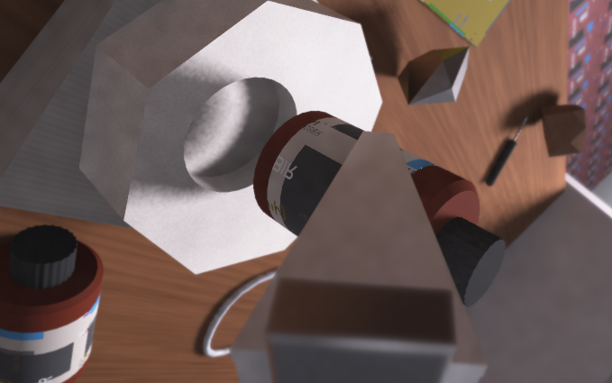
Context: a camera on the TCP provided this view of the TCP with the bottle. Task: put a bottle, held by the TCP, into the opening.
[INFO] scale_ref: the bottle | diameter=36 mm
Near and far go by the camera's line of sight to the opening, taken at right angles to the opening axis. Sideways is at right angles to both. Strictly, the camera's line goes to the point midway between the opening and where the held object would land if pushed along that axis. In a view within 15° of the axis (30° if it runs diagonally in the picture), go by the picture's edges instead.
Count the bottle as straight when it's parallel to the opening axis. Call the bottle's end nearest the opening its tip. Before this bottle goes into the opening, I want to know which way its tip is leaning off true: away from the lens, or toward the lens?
Away from the lens
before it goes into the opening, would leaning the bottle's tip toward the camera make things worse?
no
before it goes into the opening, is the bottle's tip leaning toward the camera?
no
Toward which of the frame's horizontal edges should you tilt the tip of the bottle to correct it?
Toward the top edge
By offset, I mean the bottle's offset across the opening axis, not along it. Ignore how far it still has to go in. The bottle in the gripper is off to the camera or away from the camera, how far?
Away from the camera, 12.7 mm.
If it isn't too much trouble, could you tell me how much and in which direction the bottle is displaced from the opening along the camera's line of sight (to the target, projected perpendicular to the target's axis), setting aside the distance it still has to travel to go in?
12.7 mm away from the camera
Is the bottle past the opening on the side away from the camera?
Yes
